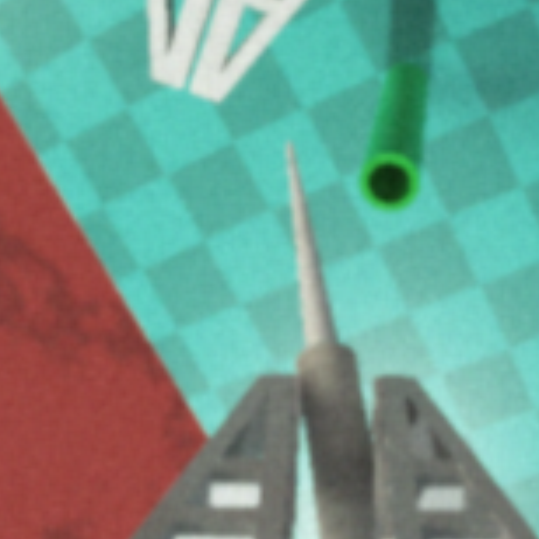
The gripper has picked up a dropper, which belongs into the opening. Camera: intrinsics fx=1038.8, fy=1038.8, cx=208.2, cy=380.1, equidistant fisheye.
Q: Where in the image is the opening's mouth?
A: (389, 183)

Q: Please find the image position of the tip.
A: (289, 143)

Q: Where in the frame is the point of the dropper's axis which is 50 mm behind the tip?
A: (328, 375)

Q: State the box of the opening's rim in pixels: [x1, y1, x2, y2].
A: [367, 161, 411, 204]

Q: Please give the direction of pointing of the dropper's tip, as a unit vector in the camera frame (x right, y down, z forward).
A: [-0.07, -0.82, 0.57]

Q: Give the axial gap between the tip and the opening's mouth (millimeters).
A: 3.1 mm

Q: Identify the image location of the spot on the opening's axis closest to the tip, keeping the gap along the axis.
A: (388, 188)

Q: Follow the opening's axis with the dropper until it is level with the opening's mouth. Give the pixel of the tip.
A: (291, 138)

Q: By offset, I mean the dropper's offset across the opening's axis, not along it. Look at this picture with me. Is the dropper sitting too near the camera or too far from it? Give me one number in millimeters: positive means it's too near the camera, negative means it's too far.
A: +2.0 mm

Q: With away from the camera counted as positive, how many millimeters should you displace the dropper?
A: 2.0 mm

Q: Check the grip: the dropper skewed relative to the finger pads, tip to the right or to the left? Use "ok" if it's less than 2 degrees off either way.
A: left

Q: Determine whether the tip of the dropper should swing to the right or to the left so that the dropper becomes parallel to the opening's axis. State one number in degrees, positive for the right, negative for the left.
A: +21

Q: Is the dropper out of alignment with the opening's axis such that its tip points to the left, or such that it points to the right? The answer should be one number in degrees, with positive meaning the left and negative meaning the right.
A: +21

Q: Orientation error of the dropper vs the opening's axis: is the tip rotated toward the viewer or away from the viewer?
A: toward

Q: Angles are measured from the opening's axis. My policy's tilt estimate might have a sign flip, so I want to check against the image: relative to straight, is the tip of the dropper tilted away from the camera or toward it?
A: The tip is tilted toward the camera.

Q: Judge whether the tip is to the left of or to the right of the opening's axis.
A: left

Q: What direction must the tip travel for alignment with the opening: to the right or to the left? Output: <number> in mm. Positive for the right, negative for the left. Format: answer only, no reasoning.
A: +19.1

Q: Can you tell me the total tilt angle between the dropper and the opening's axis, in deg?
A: 30 degrees
